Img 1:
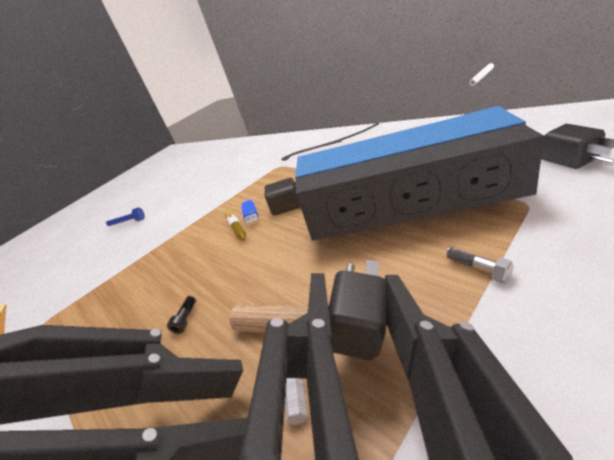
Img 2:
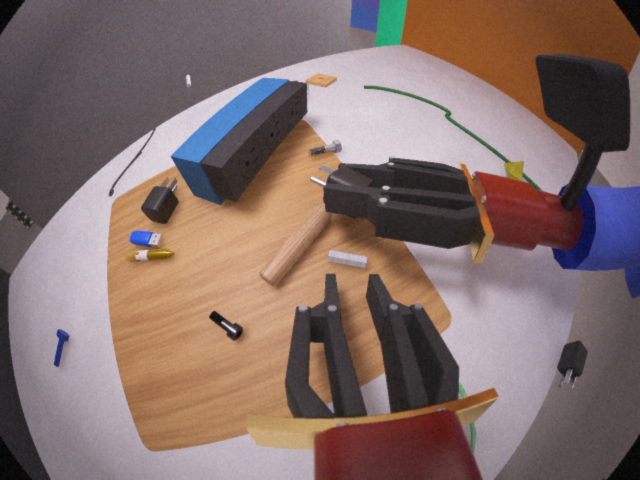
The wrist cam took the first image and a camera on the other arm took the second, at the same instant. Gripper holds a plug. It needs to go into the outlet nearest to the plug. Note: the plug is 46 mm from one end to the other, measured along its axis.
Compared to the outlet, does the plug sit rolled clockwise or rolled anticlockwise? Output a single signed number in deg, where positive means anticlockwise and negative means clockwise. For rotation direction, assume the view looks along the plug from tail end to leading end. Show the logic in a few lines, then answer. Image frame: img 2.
Across its leading end, its midline runs from [314, 183] to [316, 168]
Matched to the outlet, that would run from [315, 181] to [315, 169]
So it's rolled about 17° clockwise
Final answer: -17
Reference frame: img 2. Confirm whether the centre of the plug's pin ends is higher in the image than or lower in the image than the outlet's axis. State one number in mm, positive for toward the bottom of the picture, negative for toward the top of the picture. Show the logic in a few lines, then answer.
Leading end at [315, 175], outlet at [250, 159]
Gap along the axis ≈ 61.8 mm
Pushed straight in, it lands at [251, 159]
Its miss has a component of 0.3 px toward the bottom of the picture
Scale that way ≈ 1.12 px/mm
Offset = 0.3 / 1.12 = 0.3 mm
Final answer: 0.3
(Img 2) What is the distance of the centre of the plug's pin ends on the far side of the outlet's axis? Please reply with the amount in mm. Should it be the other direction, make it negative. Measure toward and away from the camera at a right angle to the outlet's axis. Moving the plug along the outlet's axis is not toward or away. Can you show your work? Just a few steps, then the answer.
Img 2: leading end at [315, 175], outlet at [250, 159]
Img 1: leading end at [361, 267], outlet at [350, 207]
Let g be the gap along the axis, d the offset away from img 2's camera, and s the offset downward in img 2
s ≈ 0.3 mm
In img 2 it looks 52.5 mm out along the axis: 0.85 g + 0.53 d = 52.5
In img 1 it looks 0.0 mm across the axis (right is positive): 0.7 d - 0.71 s = 0.0
Solving: g = 61.6 mm, d = 0.3 mm
Final answer: 0.3
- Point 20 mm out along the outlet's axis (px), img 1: [353, 224]
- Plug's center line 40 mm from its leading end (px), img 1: [354, 330]
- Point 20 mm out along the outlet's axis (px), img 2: [270, 163]
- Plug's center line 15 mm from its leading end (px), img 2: [331, 183]
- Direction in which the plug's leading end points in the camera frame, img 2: [-0.83, -0.48, 0.28]
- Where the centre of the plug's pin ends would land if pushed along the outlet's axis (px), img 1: [351, 208]
